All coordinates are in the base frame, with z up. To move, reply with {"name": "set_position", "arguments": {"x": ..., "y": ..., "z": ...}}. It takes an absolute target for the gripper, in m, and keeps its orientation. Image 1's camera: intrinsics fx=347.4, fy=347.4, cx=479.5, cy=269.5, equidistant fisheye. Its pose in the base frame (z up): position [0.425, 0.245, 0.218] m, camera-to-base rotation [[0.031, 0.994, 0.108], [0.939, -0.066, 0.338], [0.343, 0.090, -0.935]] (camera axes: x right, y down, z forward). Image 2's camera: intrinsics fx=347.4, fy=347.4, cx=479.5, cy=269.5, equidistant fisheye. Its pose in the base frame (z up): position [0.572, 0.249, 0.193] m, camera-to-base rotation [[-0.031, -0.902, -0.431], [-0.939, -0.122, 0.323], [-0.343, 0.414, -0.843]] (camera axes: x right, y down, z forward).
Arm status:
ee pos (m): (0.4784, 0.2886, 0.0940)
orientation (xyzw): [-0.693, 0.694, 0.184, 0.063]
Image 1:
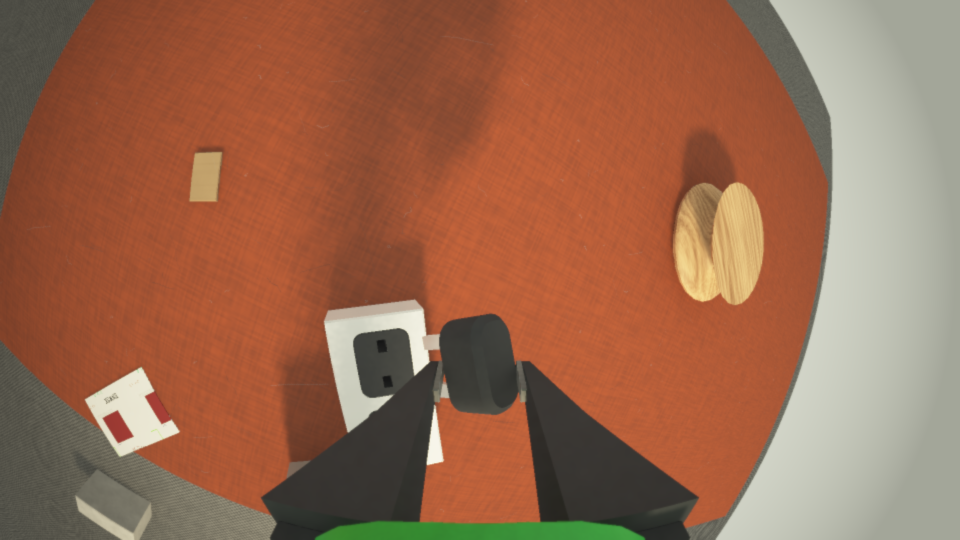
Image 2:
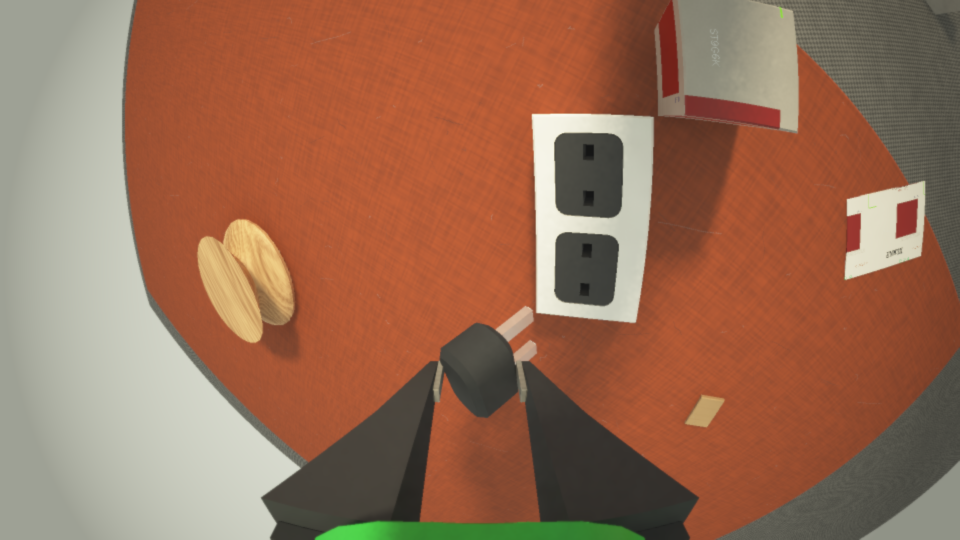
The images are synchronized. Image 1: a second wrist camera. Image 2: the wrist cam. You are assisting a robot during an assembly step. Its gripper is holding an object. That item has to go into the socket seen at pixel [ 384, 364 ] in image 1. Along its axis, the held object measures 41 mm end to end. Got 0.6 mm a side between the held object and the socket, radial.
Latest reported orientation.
[-0.693, 0.694, 0.184, 0.063]

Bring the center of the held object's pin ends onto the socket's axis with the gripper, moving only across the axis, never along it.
{"name": "set_position", "arguments": {"x": 0.4906, "y": 0.2701, "z": 0.0940}}
